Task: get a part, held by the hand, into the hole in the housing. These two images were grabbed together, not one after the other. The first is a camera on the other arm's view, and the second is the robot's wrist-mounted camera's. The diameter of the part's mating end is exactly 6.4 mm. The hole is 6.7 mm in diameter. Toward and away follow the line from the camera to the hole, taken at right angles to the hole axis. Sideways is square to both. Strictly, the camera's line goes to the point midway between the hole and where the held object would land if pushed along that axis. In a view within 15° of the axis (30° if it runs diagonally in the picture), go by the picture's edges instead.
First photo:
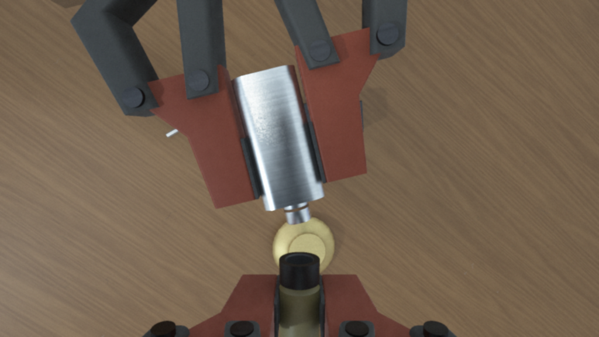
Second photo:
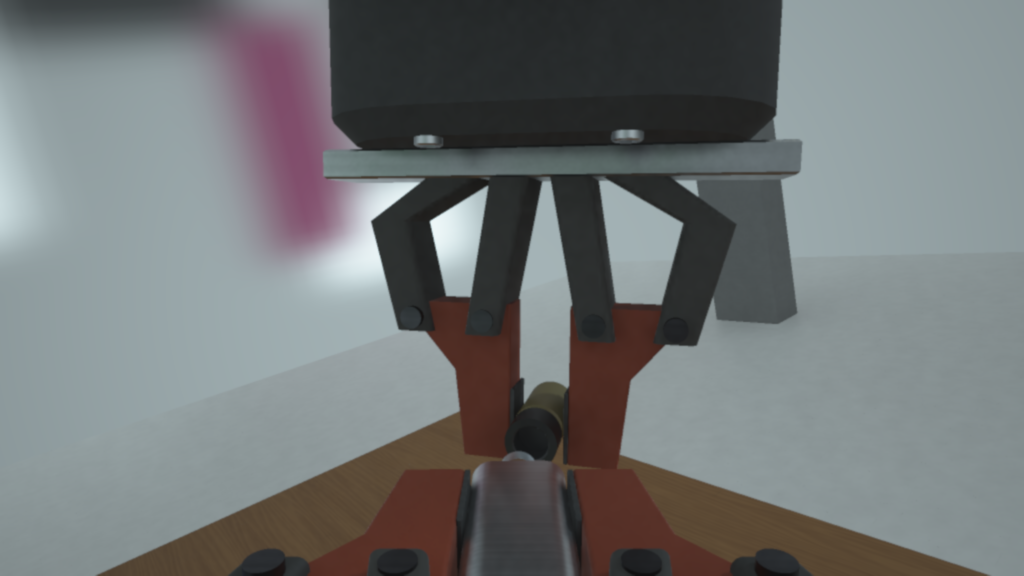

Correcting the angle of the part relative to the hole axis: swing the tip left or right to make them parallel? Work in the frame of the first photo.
Left
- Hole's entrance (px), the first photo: (299, 258)
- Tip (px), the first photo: (299, 220)
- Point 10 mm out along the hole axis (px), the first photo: (299, 219)
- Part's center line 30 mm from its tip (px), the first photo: (269, 101)
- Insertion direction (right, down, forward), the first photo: [0.00, 0.99, 0.11]
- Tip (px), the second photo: (518, 467)
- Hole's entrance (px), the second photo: (530, 444)
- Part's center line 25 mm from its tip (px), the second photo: (519, 554)
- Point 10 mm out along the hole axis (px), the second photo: (518, 467)
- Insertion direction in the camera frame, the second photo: [0.24, -0.16, 0.96]
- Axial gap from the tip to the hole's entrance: 0.0098 m
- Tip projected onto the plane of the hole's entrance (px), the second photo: (530, 444)
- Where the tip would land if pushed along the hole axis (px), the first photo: (299, 258)
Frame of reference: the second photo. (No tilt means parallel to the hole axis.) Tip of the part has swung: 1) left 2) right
1
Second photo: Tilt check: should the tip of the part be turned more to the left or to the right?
right
